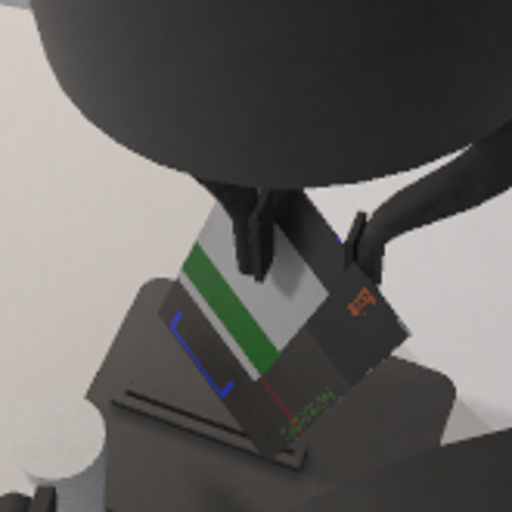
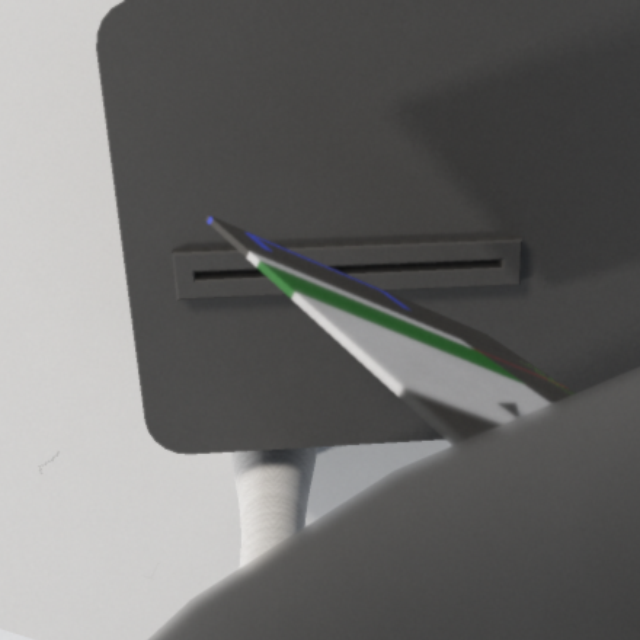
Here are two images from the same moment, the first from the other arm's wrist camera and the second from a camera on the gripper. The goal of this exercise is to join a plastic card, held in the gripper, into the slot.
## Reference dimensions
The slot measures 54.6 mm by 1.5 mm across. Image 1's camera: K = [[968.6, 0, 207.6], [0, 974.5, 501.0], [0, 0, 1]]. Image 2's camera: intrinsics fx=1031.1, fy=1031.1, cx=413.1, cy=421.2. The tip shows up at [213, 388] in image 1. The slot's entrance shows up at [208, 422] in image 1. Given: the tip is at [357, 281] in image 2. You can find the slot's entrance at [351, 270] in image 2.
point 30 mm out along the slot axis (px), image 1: [209, 371]
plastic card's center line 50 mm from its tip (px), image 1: [272, 309]
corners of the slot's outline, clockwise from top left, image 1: [129, 391], [291, 449], [289, 453], [128, 395]
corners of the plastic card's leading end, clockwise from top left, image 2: [215, 218], [480, 331], [477, 335], [213, 223]
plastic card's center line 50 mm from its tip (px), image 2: [506, 392]
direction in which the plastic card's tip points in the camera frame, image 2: [-0.41, -0.38, 0.83]
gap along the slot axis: 16 mm
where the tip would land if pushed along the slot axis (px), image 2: [351, 254]
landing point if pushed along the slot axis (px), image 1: [212, 414]

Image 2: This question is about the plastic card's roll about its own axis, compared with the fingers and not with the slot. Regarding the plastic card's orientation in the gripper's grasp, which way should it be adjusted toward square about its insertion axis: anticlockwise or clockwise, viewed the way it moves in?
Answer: Anticlockwise

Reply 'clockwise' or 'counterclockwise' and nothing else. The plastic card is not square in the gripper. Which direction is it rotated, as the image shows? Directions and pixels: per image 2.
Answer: clockwise

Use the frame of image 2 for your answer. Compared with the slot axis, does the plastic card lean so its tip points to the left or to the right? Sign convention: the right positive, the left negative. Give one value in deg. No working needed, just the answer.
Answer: -17

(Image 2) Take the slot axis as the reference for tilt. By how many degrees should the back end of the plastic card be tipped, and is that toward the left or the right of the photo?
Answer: 17°, toward the left.

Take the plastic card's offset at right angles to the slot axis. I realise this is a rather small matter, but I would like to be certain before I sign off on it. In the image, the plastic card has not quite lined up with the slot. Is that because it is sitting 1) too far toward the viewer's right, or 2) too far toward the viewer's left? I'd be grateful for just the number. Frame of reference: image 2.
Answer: 1

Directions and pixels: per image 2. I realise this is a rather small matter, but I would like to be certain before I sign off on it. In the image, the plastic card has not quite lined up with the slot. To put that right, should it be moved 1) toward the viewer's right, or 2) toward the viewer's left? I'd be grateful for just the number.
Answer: 2

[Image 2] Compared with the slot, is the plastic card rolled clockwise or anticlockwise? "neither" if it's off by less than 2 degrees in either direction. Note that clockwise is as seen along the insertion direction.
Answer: clockwise

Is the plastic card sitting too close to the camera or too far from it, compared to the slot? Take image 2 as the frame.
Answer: Too close

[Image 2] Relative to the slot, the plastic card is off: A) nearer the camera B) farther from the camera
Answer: A

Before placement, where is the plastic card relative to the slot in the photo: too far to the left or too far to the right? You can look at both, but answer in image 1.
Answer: It's too far to the right.

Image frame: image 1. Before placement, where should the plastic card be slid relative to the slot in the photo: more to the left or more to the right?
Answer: It should be slid more to the left.

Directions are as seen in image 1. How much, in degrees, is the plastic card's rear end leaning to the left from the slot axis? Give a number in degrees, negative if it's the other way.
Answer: -16

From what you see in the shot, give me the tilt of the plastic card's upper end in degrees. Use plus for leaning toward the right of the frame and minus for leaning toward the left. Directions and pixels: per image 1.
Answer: 16°
